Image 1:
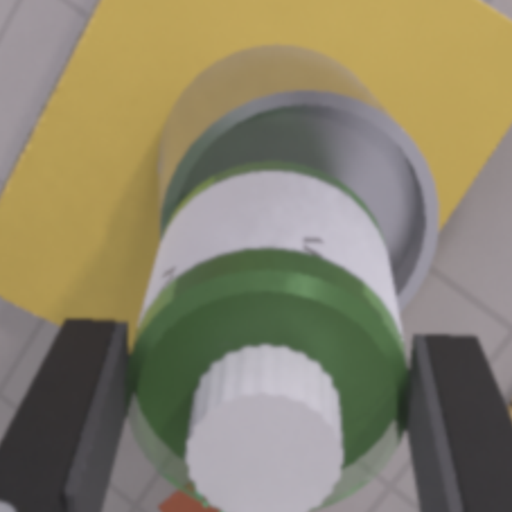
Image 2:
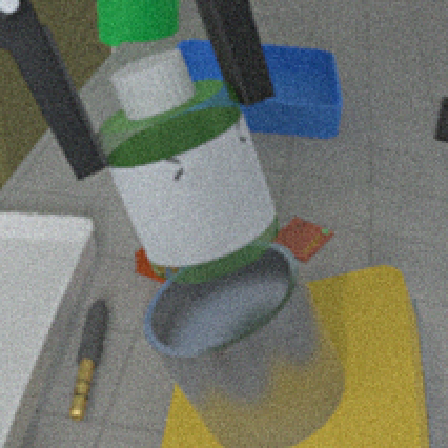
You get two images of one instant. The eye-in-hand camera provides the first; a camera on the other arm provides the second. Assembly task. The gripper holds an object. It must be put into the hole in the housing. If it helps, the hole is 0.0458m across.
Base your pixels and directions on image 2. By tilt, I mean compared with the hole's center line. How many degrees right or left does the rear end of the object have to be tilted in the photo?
6° left.
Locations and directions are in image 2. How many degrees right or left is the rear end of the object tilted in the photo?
6° right.
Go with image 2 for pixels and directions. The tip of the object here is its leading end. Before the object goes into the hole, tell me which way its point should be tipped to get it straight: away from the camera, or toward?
Away
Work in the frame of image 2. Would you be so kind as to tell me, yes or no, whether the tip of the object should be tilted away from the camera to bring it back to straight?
Yes
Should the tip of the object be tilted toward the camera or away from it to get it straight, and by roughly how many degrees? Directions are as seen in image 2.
Away from the camera, 4°
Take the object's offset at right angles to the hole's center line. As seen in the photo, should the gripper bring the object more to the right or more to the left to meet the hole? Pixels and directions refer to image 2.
It should bring it more to the left.
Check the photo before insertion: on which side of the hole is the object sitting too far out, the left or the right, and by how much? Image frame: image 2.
The right, 6 mm
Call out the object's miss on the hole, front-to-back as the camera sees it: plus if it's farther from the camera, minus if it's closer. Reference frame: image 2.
+3 mm
